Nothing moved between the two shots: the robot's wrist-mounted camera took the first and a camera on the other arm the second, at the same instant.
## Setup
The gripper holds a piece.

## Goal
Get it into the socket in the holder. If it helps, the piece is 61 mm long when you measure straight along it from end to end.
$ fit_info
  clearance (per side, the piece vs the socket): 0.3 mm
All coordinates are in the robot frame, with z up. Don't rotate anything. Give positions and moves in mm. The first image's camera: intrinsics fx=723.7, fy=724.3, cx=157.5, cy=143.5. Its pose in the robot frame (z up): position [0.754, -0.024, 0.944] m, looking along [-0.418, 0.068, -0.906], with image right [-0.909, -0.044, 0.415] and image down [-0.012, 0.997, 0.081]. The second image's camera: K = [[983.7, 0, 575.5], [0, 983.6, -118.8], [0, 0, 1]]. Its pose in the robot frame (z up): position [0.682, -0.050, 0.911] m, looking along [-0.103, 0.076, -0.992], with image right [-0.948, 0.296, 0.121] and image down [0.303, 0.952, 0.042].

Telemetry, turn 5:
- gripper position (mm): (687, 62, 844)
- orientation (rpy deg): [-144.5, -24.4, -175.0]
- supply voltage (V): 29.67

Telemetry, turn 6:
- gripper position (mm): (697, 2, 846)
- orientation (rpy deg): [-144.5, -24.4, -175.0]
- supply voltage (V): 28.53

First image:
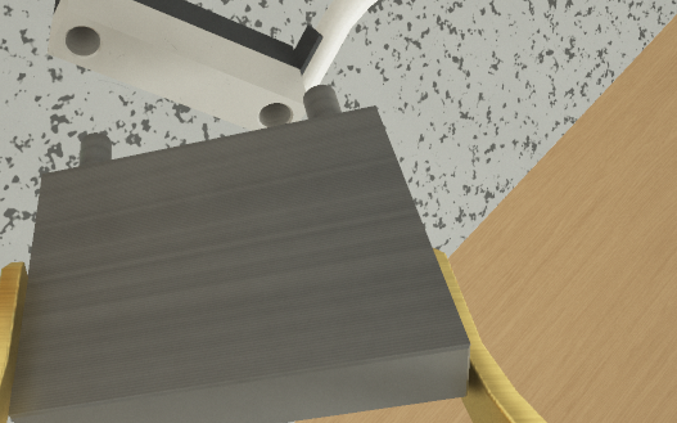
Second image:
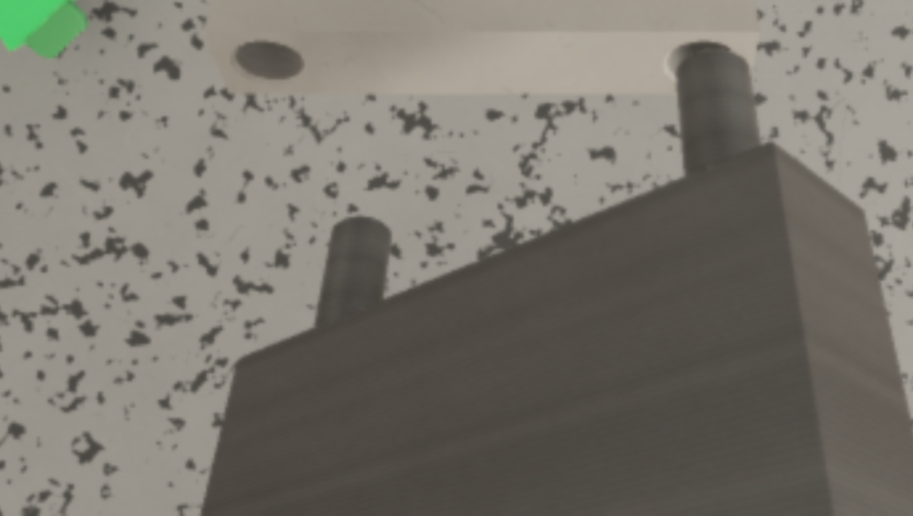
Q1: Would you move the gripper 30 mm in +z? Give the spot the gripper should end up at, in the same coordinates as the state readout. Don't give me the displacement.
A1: (697, 2, 876)
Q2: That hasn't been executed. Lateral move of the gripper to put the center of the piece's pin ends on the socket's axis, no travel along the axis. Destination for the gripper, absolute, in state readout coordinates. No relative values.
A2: (701, 1, 845)
